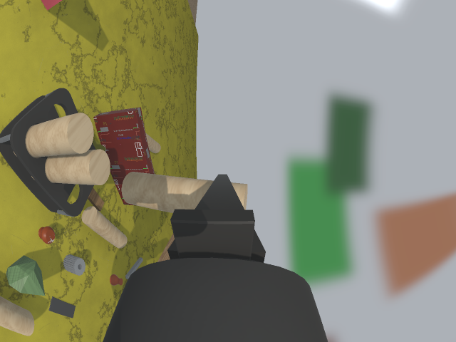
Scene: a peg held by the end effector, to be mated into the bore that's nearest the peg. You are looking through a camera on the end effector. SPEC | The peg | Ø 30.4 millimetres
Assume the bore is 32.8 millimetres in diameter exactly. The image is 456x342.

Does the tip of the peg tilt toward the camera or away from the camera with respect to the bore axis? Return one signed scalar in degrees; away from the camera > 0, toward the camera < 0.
10

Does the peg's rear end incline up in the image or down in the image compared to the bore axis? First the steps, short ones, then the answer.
Tip at (132, 187)
50 mm back along its center line: (178, 195)
If it were straight, that would be at (182, 189)
The difference has a component of 6.3 px down in the image
At about 1.18 px/mm, that's 6.3 / 1.18 = 5.3 mm
Its rear end leans asin(5.3 / 50) = 6° that way, so its tip points up in the image
Answer: Down
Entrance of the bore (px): (73, 190)
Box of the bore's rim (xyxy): [63, 175, 82, 204]
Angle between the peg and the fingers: 78°
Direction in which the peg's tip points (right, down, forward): [-0.98, -0.09, 0.18]
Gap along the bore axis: 84.2 mm
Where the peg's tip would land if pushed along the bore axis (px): (73, 185)
